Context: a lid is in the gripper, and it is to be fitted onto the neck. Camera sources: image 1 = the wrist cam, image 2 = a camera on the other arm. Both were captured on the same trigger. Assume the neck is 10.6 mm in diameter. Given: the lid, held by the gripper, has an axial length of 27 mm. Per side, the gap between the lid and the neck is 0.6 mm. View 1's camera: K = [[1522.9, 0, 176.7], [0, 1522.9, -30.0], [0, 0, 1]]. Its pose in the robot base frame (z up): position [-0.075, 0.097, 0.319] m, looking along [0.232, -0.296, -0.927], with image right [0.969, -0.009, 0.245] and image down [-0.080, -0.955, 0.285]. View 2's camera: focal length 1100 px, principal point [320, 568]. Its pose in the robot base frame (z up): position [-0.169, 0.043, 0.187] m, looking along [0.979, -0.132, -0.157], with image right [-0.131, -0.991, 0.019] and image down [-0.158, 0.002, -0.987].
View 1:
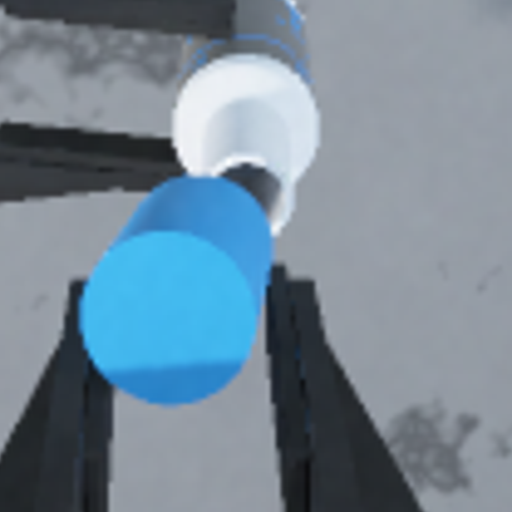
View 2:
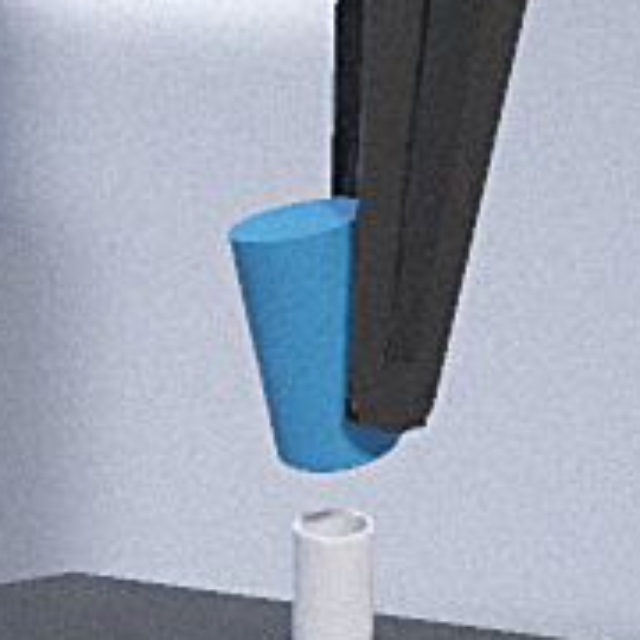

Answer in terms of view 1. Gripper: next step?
Swing the lid's rear end 5° right and 11° to the far side, pivoting on its leading end. Shift the lid 0.0048 m right. Then slide it straight on.
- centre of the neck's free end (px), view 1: [246, 199]
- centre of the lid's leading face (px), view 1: [200, 246]
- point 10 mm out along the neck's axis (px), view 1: [246, 236]
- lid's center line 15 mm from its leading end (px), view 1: [183, 283]
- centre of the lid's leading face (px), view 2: [339, 443]
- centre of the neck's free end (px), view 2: [333, 523]
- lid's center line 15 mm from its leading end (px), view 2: [316, 324]
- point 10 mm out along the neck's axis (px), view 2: [334, 449]
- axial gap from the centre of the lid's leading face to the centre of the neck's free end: 0.0125 m
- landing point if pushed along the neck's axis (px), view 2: [338, 538]
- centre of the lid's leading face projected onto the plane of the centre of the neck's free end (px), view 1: [203, 199]
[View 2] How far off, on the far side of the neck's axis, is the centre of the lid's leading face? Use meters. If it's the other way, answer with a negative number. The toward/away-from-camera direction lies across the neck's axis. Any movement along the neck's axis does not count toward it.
-0.0047
